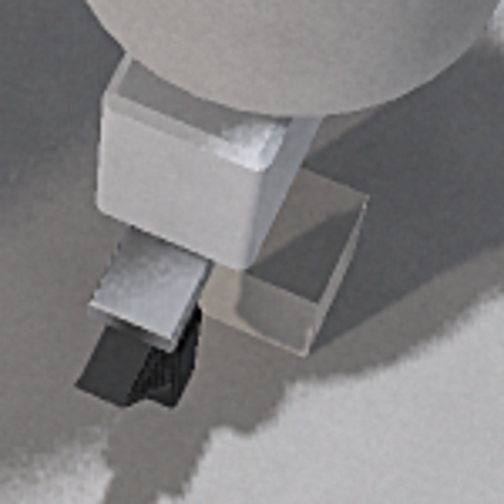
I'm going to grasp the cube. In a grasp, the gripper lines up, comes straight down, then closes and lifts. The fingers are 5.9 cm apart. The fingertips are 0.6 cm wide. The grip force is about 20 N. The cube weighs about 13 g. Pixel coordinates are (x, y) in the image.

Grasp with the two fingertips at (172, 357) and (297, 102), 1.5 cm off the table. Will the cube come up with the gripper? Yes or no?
Yes
